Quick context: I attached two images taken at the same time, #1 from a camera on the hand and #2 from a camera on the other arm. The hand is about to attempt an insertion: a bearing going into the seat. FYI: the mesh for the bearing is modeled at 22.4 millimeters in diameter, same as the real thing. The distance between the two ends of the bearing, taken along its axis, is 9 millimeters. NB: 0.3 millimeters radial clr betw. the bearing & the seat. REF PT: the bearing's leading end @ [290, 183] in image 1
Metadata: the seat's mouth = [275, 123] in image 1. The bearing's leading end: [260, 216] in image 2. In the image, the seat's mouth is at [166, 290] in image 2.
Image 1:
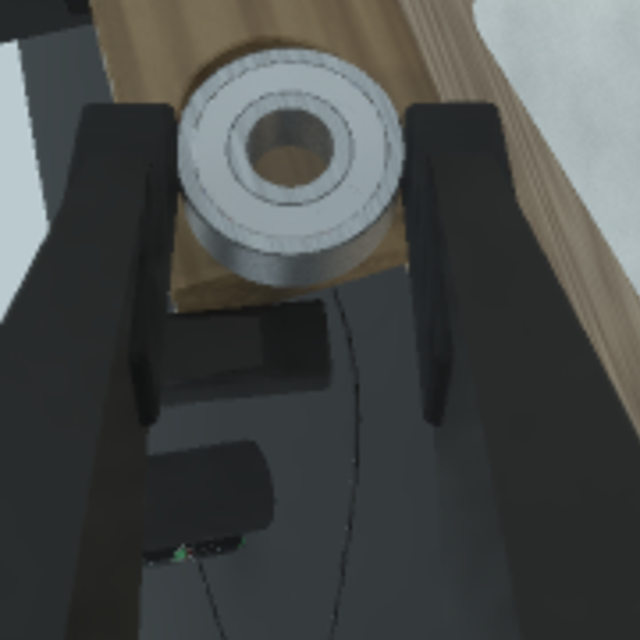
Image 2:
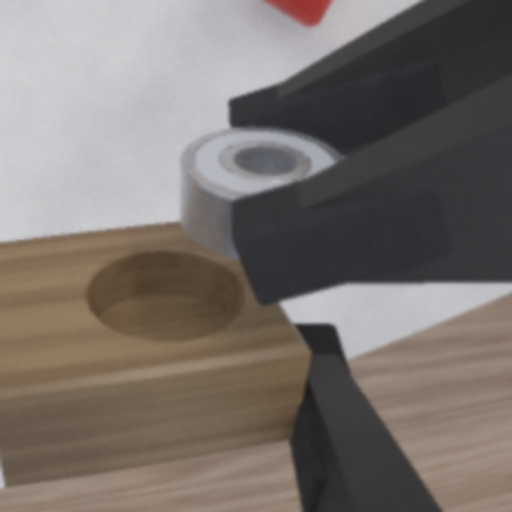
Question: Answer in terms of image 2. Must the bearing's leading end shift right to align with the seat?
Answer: no
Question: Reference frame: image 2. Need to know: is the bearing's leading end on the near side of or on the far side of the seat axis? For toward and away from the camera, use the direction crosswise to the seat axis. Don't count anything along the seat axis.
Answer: far side
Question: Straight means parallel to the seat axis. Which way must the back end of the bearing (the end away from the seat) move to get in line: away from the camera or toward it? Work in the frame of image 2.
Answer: Away from the camera
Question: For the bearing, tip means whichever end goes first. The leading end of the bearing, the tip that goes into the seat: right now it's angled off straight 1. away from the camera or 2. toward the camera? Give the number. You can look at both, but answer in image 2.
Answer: 1
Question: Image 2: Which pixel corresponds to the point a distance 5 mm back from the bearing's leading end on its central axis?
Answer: [263, 185]
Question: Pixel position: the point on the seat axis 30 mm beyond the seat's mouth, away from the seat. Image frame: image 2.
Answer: [169, 92]
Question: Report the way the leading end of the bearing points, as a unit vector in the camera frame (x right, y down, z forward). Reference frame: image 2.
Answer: [0.03, 0.76, 0.64]
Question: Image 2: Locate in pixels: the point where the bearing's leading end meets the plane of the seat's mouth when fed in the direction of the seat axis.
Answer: [253, 290]
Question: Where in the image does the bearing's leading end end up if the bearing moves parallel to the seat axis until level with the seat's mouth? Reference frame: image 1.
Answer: [286, 225]
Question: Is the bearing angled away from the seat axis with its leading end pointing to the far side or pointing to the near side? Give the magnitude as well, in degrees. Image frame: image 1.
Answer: near side, 1°
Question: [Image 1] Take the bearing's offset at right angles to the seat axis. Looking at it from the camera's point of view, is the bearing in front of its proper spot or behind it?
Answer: front
